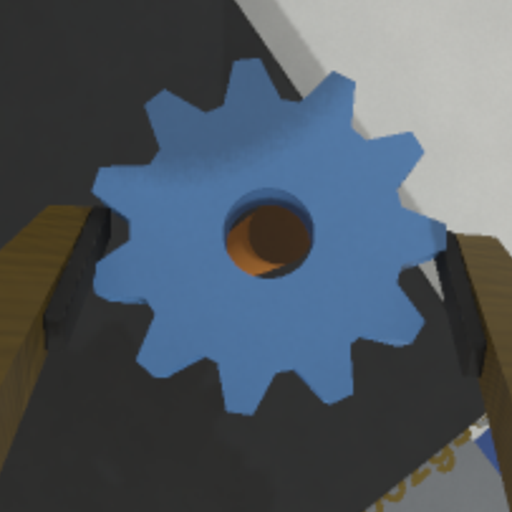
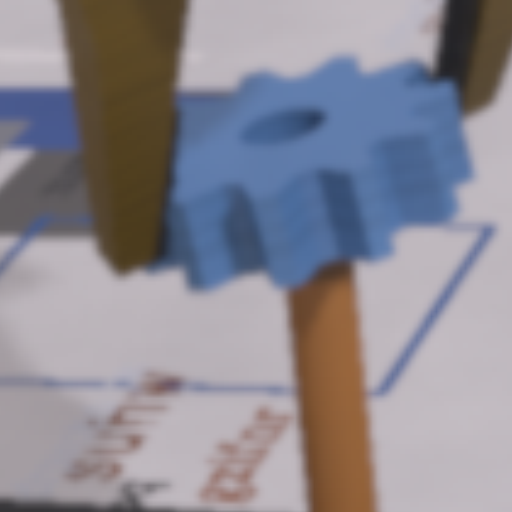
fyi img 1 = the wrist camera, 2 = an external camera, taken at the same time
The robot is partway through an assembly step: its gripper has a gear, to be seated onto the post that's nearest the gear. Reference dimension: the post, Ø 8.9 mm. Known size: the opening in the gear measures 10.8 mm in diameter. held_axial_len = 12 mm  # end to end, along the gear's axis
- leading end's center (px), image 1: (268, 246)
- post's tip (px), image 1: (280, 232)
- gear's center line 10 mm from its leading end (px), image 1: (268, 235)
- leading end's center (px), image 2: (305, 214)
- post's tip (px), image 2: (319, 268)
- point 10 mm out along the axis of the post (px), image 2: (311, 192)
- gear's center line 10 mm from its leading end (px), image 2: (286, 140)
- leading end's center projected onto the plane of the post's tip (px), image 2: (312, 280)
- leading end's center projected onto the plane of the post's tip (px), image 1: (259, 250)

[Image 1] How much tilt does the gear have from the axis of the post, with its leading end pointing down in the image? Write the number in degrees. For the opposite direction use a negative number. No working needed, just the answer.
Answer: 3.1

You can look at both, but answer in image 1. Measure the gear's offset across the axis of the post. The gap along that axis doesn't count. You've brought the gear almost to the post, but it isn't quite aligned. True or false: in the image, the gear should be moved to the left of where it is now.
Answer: False

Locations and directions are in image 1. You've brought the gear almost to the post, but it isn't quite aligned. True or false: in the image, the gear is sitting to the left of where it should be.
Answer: True

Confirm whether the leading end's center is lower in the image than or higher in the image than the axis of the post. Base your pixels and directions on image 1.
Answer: lower

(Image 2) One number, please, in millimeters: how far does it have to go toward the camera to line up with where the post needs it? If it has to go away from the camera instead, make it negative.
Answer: -3.6 mm

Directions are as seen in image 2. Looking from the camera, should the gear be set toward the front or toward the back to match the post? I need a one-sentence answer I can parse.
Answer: It should be set toward the back.

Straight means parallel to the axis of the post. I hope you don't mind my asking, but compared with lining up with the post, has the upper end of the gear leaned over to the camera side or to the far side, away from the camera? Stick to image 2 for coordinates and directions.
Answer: Camera side

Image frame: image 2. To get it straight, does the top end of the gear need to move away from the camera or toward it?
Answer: Away
